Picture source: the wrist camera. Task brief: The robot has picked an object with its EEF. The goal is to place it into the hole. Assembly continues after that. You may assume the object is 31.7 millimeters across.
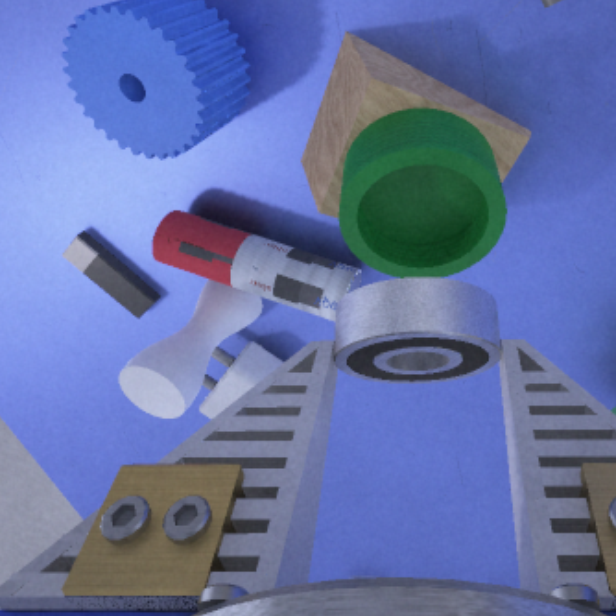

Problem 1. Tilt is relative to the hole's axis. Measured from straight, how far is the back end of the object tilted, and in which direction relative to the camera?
20°, away from the camera
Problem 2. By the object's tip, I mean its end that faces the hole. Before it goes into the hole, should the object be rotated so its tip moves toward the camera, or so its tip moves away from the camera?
It should be rotated so its tip moves away from the camera.
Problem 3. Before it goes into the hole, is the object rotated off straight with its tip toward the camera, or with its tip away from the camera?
It's rotated with its tip toward the camera.
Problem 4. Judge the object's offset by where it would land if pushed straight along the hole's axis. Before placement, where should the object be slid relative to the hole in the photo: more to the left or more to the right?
It should be slid more to the right.
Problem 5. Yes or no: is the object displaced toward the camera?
Yes
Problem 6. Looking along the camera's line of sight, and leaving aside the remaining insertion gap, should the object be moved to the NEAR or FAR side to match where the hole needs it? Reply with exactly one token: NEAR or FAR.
FAR
